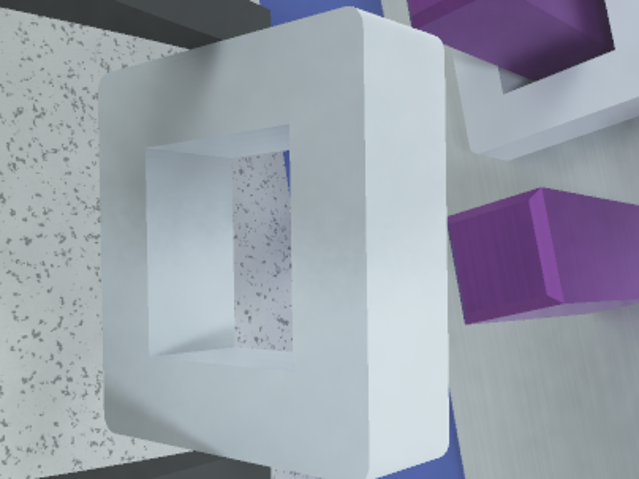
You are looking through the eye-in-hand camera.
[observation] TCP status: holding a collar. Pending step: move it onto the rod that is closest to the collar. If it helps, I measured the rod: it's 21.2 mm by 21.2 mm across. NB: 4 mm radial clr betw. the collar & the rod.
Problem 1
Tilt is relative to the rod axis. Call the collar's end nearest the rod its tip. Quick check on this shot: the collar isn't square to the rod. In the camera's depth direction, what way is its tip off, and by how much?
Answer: Toward the camera, 2°

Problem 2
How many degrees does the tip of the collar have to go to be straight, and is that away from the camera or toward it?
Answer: 2°, away from the camera

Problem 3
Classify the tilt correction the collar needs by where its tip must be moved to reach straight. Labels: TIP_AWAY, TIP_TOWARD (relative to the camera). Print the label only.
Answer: TIP_AWAY

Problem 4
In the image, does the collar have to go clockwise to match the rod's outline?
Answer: No.

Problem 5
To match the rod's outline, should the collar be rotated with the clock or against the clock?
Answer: against

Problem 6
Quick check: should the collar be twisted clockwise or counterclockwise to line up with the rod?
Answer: counterclockwise

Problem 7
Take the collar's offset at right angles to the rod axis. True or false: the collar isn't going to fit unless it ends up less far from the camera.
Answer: True

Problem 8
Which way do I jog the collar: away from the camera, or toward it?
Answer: toward
